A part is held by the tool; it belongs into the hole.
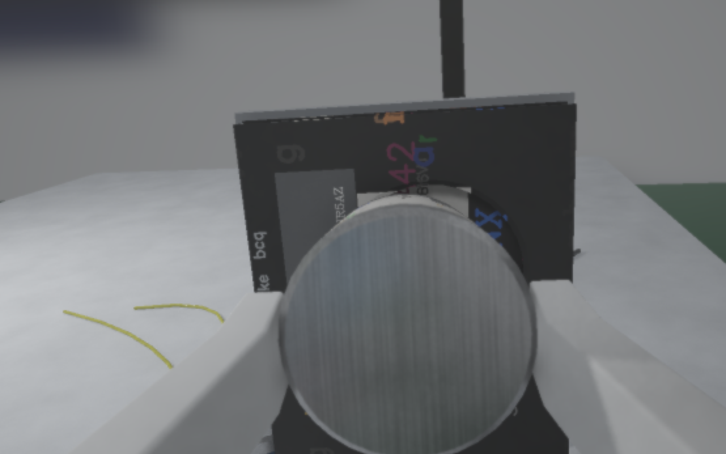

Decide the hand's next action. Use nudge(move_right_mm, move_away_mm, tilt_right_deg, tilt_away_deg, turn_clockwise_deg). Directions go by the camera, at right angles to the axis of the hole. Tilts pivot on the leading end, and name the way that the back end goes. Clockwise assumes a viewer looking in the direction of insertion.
nudge(9.3, 2.7, -1, 10, 0)
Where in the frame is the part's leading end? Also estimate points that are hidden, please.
(405, 279)
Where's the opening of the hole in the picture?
(430, 275)
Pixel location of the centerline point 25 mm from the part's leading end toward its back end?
(406, 294)
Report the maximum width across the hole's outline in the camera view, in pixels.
184
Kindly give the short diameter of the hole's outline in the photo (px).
171
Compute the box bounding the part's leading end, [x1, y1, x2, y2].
[325, 199, 486, 357]
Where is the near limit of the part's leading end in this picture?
(400, 199)
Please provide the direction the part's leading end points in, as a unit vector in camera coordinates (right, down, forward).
[0.04, -0.09, 1.00]
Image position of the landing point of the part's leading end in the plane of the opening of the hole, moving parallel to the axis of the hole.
(405, 270)
